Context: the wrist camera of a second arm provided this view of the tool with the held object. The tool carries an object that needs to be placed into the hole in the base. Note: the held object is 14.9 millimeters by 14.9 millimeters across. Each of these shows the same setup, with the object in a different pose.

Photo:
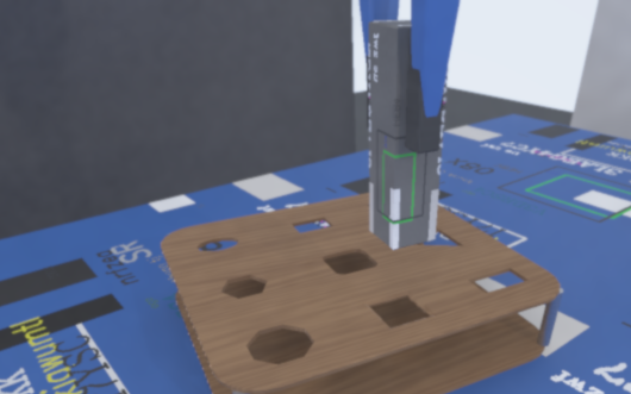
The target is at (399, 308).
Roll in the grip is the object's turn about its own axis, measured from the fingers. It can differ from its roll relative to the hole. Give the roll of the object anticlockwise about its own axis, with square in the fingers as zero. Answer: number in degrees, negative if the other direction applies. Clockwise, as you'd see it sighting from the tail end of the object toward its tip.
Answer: 0
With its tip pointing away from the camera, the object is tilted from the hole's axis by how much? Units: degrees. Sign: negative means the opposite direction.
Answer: 0
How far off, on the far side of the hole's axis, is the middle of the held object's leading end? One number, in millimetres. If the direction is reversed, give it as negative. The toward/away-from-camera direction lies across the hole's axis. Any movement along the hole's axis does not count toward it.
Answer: 0.0
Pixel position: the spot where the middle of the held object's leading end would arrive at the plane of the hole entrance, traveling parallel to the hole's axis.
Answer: (399, 308)
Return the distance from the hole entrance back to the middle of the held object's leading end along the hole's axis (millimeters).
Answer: 26.9 mm

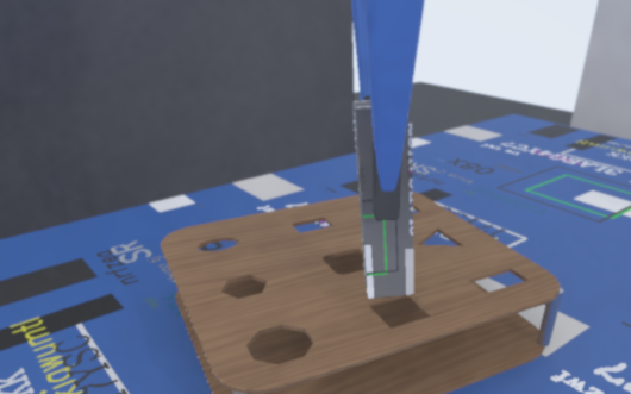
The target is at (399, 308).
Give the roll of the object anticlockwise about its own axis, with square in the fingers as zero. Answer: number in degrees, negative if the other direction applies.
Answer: -2
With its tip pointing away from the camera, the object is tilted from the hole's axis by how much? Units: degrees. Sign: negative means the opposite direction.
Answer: -5
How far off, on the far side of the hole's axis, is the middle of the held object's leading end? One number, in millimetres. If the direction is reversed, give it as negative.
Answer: 0.2
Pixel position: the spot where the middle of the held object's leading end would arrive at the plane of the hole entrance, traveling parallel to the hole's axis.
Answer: (388, 308)
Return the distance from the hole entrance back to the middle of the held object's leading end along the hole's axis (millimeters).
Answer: 8.3 mm

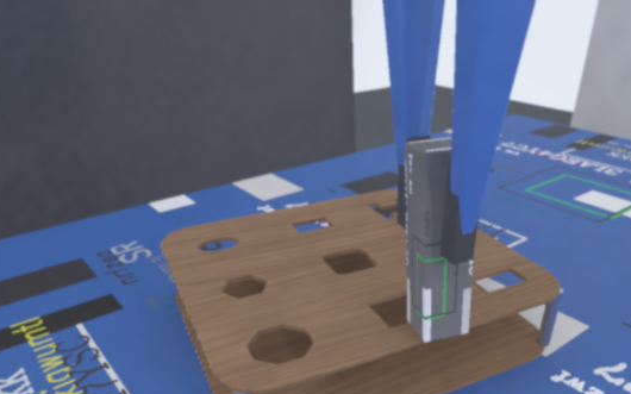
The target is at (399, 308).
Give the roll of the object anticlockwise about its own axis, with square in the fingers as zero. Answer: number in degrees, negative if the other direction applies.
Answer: -10
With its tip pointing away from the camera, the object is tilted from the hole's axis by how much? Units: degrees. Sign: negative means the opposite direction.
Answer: -4
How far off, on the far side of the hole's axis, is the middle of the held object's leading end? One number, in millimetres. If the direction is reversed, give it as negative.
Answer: -11.3
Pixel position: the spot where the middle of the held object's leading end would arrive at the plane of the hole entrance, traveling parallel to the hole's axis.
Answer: (436, 329)
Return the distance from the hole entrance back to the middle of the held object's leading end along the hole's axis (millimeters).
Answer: 0.9 mm

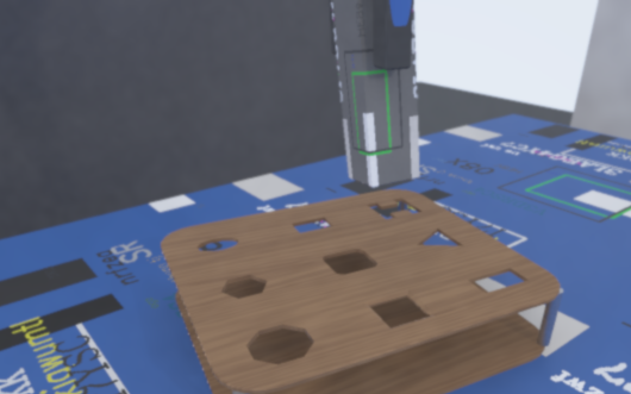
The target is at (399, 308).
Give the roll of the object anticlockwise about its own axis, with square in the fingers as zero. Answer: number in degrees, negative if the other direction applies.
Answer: 0
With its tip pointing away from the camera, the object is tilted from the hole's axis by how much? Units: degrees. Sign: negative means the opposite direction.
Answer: -6
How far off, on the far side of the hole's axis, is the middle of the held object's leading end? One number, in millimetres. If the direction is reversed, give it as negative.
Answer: -2.9
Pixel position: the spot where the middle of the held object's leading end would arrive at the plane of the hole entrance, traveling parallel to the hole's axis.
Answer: (382, 313)
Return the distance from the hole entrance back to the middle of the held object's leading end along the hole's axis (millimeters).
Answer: 45.8 mm

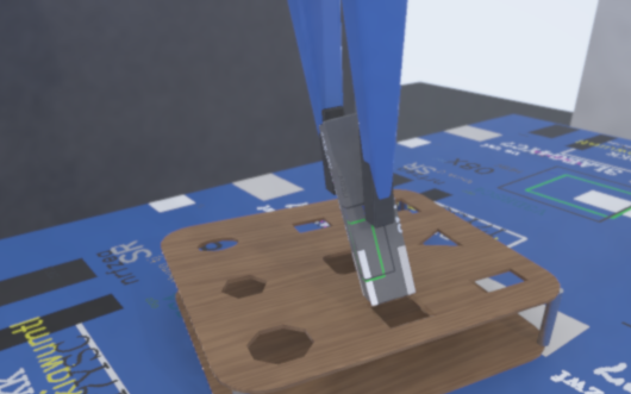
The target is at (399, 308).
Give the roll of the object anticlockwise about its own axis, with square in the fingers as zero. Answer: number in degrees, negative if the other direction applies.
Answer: -12
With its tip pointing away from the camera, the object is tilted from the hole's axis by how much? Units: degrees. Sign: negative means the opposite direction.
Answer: -14
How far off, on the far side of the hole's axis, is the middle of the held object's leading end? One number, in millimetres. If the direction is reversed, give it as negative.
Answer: -0.4
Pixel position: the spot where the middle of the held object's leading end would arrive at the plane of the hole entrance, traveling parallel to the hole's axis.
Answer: (388, 309)
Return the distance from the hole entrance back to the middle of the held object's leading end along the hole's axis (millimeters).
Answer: 5.8 mm

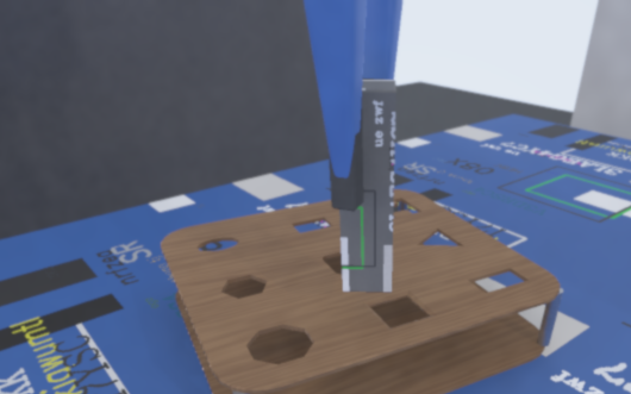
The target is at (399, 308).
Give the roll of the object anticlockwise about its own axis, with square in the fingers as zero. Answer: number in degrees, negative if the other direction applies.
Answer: 16
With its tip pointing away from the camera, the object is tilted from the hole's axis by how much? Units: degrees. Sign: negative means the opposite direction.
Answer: 0
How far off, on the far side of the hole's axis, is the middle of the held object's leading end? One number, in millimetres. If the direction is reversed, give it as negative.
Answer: -5.8
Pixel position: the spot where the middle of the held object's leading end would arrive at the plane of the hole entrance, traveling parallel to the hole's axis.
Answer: (368, 317)
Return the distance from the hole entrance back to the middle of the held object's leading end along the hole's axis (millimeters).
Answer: 14.3 mm
